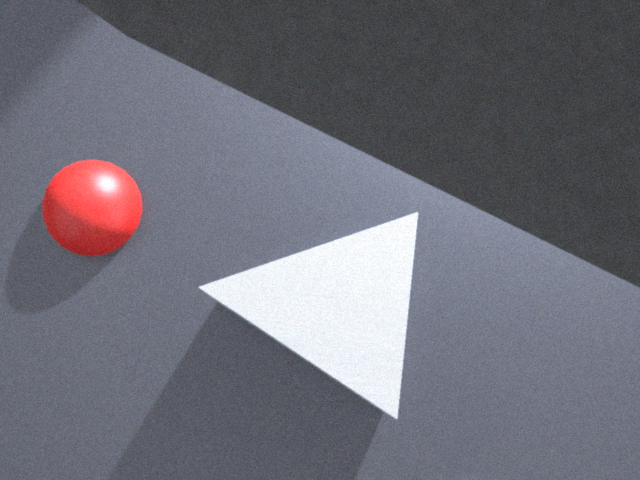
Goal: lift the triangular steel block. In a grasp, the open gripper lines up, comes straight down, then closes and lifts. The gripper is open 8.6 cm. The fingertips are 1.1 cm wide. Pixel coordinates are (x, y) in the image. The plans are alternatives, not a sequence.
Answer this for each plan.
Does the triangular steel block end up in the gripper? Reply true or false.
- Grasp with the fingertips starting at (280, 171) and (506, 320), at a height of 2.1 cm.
false
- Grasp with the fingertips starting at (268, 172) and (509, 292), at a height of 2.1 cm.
false
